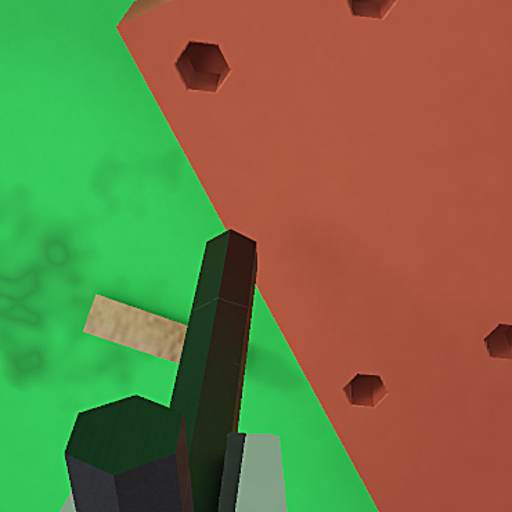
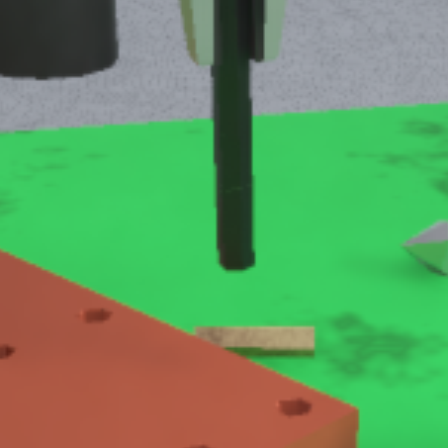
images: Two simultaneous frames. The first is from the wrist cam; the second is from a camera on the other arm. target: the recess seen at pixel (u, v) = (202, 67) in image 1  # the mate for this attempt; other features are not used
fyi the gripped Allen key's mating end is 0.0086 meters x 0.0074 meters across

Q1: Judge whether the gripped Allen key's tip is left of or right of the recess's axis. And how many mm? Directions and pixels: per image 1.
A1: right, 11.2 mm

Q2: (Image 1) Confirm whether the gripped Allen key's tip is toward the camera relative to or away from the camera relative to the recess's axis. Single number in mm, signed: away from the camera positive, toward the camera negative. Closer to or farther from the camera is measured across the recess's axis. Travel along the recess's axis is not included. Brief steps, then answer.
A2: Image 1: leading end at (232, 252), recess at (202, 67)
Image 2: leading end at (236, 266), recess at (293, 406)
Let g be the gap along the axis, d the offset away from image 1's camera, and s the offset to the right in image 1
s ≈ 11.2 mm
In image 1 it looks 23.6 mm out along the axis: 0.31 g + 0.94 d - 0.11 s = 23.6
In image 2 it looks 32.5 mm out along the axis: 0.88 g + 0.48 d - 0.05 s = 32.5
Solving: g = 28.2 mm, d = 17.1 mm
Final answer: 17.1

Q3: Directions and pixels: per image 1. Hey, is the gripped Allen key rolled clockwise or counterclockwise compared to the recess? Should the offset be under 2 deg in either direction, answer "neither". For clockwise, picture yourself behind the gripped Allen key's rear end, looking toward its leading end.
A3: clockwise
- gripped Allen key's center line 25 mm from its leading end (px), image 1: (216, 346)
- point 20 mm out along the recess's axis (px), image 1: (188, 108)
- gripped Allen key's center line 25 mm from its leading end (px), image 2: (233, 161)
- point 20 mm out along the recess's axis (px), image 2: (293, 328)
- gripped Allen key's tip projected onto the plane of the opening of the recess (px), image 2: (239, 376)
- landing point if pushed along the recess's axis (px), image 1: (245, 176)

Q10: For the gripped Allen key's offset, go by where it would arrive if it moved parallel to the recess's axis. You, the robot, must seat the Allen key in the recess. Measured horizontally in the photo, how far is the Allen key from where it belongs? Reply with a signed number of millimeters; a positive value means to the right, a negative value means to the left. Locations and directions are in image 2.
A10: -12.6 mm
